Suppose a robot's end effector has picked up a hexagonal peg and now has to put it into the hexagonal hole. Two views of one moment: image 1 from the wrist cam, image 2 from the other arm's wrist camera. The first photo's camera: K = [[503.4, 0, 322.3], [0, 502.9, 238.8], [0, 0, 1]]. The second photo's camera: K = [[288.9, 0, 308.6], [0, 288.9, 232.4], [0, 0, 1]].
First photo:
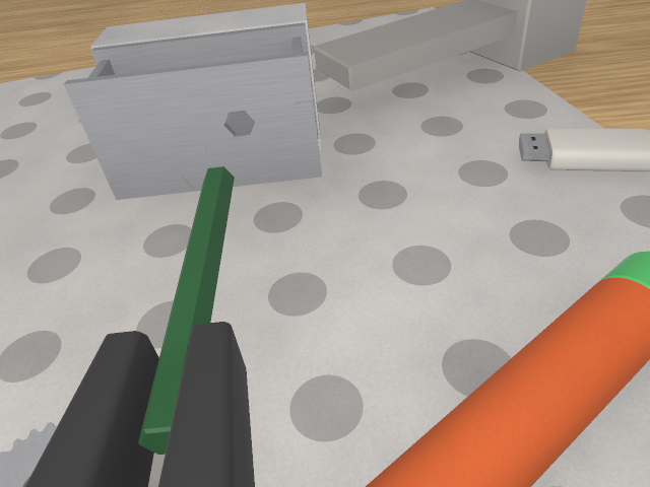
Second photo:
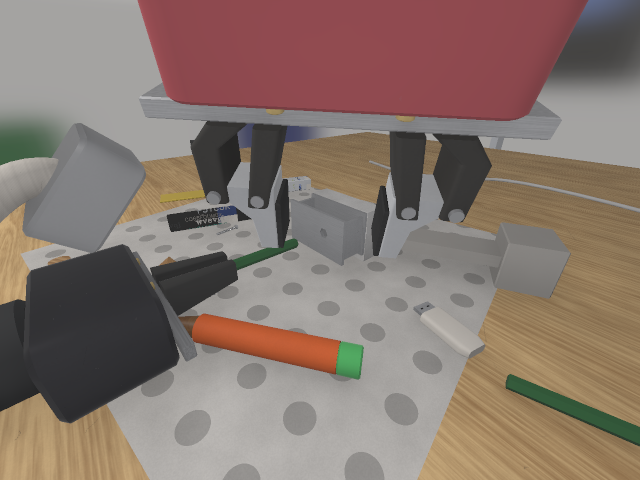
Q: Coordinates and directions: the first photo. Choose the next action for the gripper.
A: Shift the hexagonal peg 3 mm right and 2 mm toward the camera. Then guide it straight in.
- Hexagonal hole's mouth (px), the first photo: (239, 123)
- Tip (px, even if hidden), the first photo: (219, 178)
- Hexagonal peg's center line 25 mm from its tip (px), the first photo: (207, 233)
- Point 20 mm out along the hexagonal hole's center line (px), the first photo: (234, 156)
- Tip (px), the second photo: (295, 242)
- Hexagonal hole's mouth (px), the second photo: (323, 233)
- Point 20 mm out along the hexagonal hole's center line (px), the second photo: (306, 239)
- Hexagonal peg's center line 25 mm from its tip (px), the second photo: (271, 251)
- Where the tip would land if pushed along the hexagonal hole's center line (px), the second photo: (320, 232)
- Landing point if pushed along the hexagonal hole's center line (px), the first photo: (228, 127)
